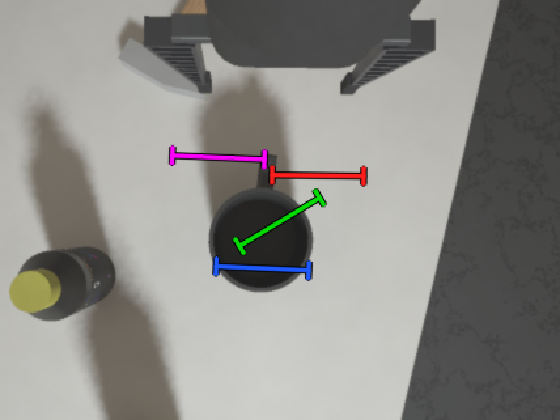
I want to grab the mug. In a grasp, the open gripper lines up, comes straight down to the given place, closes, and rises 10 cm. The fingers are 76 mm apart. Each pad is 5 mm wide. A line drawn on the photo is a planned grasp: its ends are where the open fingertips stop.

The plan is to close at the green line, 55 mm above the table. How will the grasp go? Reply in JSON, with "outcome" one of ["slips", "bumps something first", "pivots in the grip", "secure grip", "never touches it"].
{"outcome": "secure grip"}
